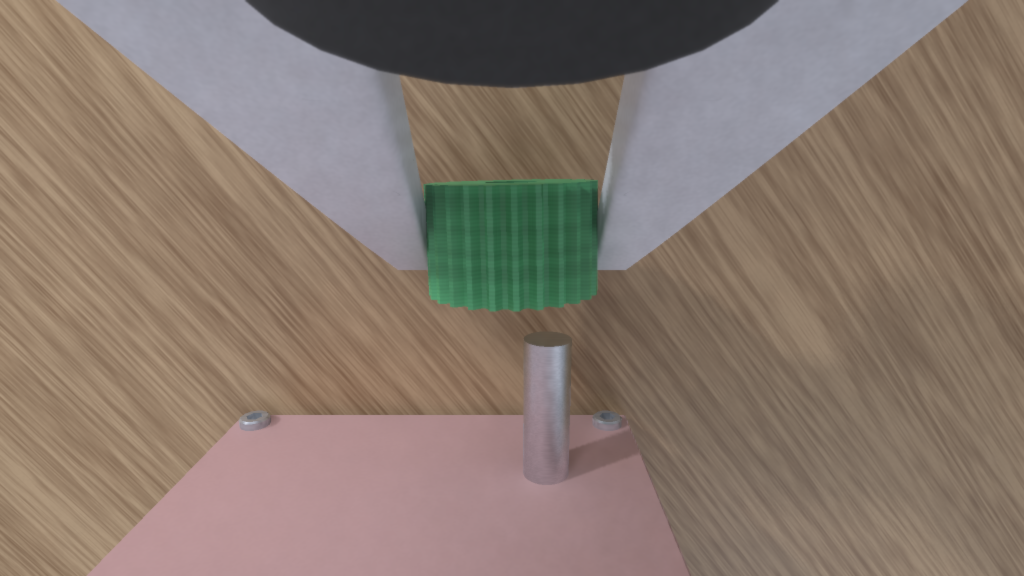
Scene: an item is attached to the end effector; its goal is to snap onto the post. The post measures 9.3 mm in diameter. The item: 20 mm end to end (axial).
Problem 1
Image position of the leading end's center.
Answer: (513, 291)
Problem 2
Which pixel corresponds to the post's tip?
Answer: (547, 338)
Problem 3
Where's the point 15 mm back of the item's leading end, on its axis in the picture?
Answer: (511, 210)
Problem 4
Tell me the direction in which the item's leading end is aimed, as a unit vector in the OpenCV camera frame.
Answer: [0.02, 0.98, 0.21]
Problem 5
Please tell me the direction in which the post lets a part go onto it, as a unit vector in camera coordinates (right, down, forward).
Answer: [0.00, 0.97, 0.24]
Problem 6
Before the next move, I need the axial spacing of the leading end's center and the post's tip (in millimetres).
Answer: 9.9 mm
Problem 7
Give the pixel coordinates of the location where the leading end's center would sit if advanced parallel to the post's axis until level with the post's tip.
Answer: (513, 341)
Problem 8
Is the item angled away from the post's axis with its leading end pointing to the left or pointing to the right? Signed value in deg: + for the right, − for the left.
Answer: 1.3
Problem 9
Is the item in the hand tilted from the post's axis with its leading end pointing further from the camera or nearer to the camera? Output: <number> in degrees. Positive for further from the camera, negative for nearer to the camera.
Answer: -2.0
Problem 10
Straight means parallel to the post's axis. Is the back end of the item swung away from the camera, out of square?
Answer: Yes
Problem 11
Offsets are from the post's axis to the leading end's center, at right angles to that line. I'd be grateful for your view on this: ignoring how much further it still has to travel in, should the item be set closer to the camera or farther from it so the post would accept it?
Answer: farther
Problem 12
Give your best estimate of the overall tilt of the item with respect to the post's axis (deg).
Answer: 2.4°
